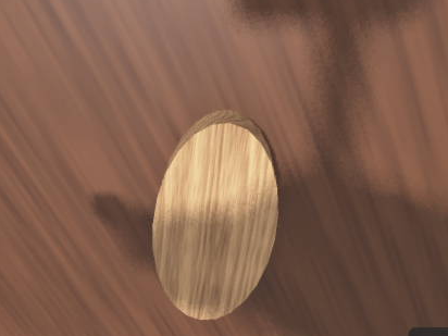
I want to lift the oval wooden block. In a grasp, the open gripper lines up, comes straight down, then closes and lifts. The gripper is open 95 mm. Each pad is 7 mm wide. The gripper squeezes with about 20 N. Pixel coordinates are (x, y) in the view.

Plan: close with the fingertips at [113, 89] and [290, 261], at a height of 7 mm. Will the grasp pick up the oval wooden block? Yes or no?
Yes
